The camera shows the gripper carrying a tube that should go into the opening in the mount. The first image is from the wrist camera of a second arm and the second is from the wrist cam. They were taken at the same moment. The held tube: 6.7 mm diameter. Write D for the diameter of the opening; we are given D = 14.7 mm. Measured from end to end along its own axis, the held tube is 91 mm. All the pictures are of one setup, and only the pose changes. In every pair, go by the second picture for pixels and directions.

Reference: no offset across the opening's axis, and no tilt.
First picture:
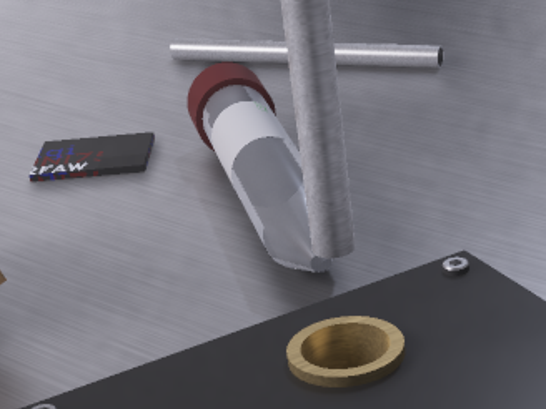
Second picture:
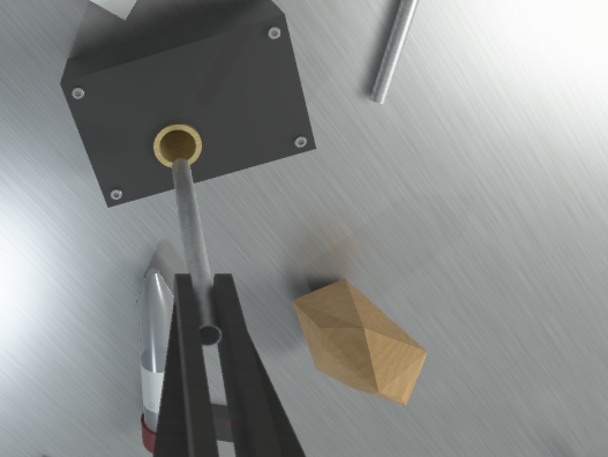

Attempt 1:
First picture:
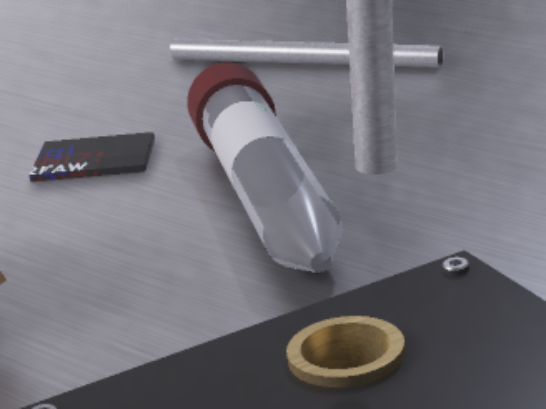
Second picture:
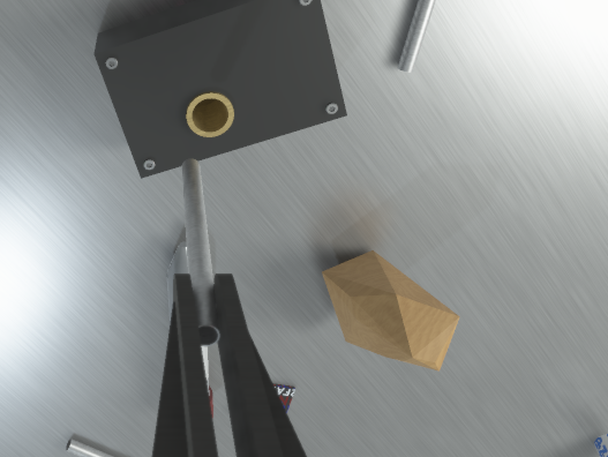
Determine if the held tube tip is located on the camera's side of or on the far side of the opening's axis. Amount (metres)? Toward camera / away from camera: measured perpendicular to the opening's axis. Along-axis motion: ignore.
0.008 m to the far side
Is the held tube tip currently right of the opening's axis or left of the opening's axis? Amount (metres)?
0.012 m left
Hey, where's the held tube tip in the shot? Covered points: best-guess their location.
(190, 166)
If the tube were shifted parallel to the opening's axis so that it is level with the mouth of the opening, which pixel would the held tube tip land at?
(185, 139)

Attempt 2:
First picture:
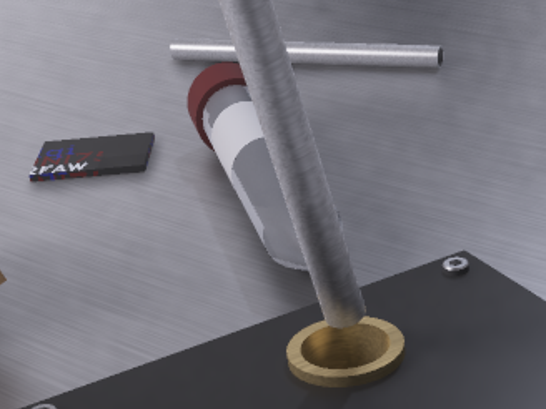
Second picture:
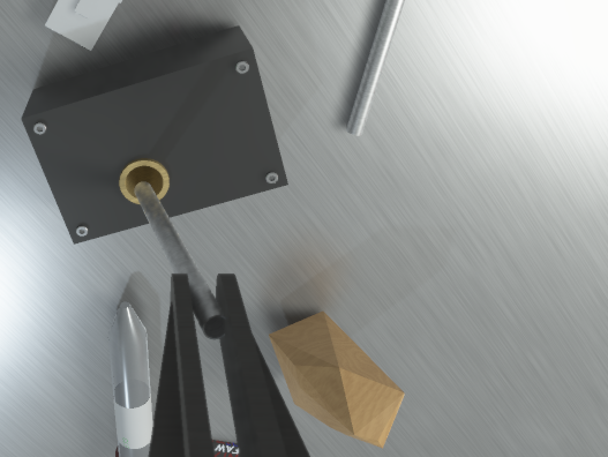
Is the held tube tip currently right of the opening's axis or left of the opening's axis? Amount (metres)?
0.001 m left
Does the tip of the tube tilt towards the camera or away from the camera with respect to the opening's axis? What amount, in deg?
7° away
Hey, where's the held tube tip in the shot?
(143, 190)
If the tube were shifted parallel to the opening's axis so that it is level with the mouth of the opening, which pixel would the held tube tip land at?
(142, 182)

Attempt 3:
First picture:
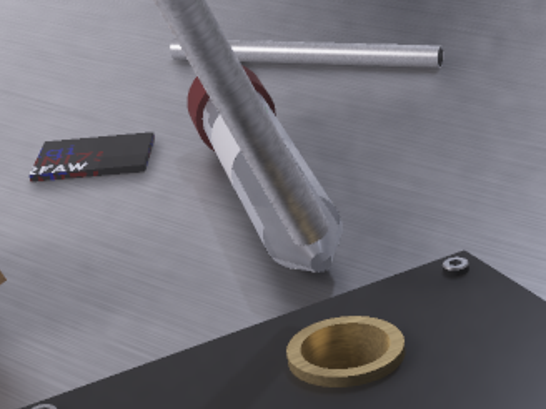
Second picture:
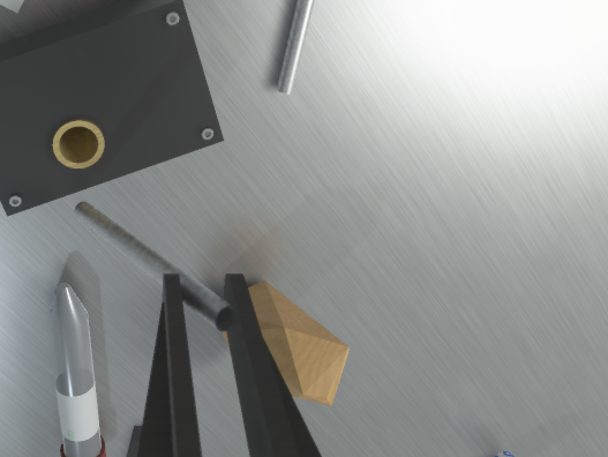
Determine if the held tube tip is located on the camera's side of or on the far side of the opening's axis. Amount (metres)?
0.022 m to the far side
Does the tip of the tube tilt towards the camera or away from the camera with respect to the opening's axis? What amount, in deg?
7° away
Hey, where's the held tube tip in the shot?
(82, 210)
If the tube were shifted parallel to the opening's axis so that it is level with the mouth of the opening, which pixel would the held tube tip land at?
(81, 197)

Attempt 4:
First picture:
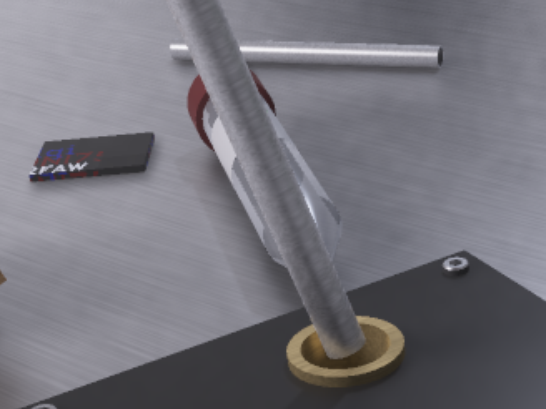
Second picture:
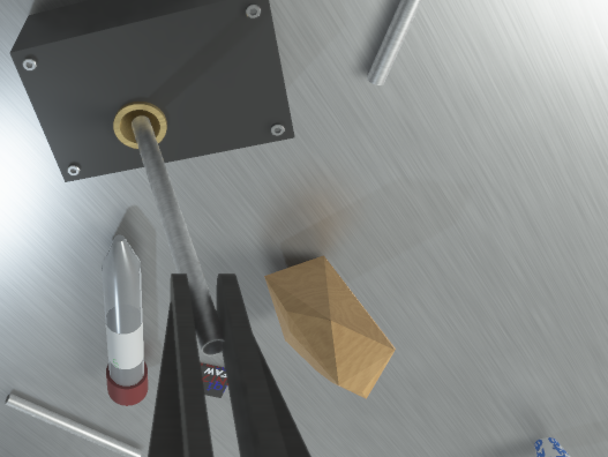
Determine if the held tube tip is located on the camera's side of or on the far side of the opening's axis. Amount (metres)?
0.002 m to the camera's side
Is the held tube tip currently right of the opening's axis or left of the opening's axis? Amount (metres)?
0.000 m
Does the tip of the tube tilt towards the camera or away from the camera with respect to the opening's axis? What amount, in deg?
4° towards
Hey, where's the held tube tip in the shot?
(140, 123)
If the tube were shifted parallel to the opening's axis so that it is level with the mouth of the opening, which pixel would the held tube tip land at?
(140, 121)

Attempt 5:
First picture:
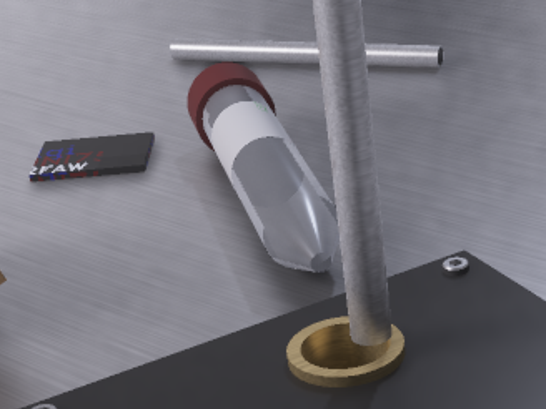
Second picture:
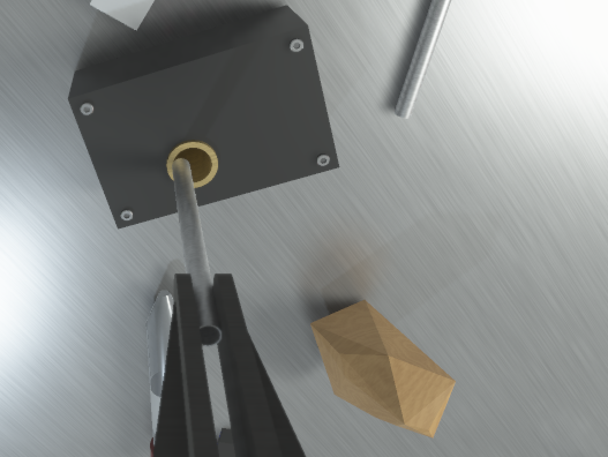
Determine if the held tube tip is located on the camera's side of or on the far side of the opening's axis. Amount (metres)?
0.001 m to the camera's side
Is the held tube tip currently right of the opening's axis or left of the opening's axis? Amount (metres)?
0.004 m left
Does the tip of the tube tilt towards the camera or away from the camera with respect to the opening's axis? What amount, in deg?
0°
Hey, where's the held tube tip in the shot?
(180, 166)
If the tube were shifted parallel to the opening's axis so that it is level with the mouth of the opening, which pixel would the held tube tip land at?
(180, 165)
